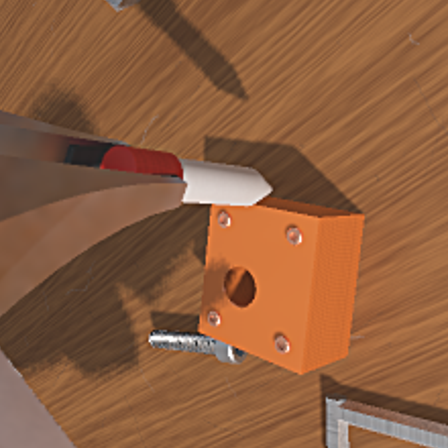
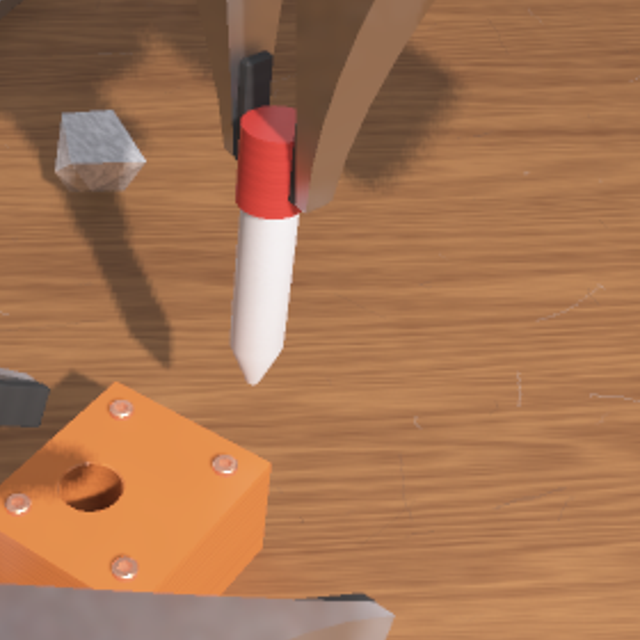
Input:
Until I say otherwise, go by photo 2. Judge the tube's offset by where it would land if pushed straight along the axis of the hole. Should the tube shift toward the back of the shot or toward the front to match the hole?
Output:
Toward the front
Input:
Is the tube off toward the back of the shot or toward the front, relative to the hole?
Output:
Toward the back
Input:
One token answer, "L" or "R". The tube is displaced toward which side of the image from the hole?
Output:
R
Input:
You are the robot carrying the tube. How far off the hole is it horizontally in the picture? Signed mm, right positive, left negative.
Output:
+26 mm
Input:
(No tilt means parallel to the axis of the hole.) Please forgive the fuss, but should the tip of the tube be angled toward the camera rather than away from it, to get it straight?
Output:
No
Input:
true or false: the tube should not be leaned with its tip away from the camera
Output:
false
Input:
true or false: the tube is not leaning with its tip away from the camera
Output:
true
